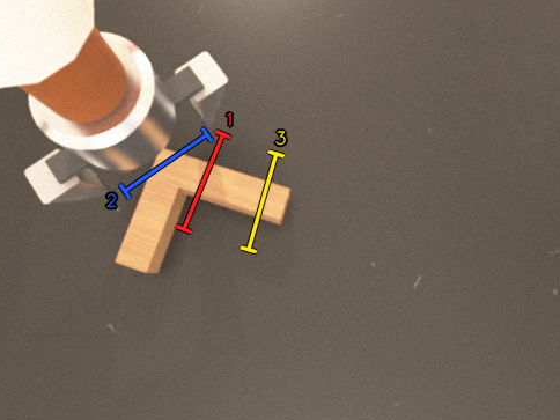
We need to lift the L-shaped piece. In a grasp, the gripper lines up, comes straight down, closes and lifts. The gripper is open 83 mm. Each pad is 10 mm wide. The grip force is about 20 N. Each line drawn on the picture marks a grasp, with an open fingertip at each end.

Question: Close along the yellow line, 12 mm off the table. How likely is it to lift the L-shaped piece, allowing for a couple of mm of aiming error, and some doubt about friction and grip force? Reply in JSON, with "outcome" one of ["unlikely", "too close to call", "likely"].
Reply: {"outcome": "likely"}
